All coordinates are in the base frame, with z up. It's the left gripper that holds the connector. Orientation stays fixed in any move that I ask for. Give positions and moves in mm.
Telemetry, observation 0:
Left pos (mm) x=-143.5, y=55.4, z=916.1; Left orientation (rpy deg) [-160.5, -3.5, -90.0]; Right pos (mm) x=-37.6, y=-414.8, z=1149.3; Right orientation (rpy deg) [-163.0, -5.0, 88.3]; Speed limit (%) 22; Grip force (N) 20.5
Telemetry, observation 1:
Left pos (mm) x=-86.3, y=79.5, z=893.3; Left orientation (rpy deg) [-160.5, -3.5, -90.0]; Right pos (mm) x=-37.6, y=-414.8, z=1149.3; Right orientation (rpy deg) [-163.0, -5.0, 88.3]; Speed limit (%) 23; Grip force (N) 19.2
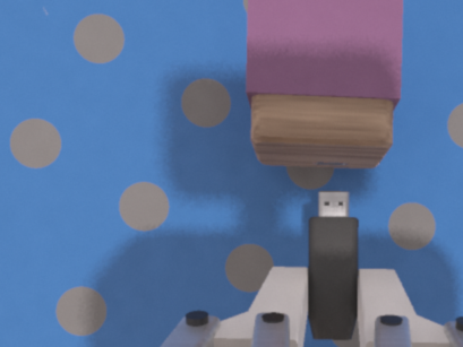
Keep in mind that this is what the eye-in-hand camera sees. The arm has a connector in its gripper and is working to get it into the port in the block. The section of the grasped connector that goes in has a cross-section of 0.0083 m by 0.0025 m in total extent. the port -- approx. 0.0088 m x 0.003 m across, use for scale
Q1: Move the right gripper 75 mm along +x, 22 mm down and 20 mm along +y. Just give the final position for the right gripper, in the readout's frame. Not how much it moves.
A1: x=37.4, y=-394.8, z=1127.3
